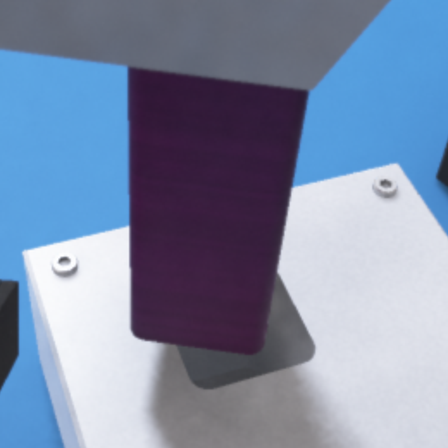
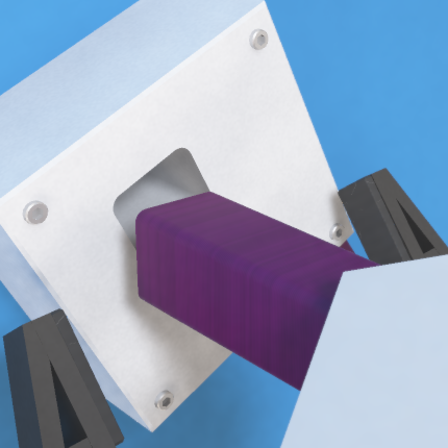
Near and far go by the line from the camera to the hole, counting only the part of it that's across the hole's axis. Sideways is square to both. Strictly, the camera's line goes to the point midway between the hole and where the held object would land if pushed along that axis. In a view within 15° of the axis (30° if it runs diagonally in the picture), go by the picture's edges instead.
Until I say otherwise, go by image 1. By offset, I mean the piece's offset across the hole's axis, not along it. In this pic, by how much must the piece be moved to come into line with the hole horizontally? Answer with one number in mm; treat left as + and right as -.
-4.9 mm

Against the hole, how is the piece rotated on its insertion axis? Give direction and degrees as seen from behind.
Clockwise 27°

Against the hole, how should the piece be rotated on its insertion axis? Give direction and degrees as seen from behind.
Anticlockwise 27°

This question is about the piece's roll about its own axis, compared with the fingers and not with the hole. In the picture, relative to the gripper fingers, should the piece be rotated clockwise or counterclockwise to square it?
It should be rotated counterclockwise.

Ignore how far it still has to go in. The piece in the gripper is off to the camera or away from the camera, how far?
To the camera, 2.7 mm.

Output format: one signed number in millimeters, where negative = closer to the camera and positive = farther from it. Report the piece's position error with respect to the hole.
-2.7
